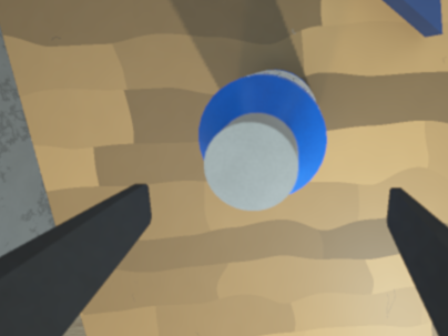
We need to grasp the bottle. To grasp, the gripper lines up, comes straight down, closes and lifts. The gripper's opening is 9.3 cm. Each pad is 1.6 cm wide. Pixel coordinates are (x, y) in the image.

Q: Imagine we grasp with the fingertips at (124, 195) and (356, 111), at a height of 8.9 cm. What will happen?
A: It's held firmly, and lifts cleanly.
